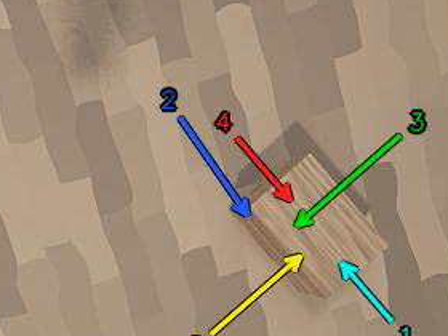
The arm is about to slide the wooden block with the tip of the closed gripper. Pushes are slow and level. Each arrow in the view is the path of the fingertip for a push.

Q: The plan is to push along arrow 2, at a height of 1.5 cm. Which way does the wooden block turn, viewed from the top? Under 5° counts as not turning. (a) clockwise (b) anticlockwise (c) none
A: b
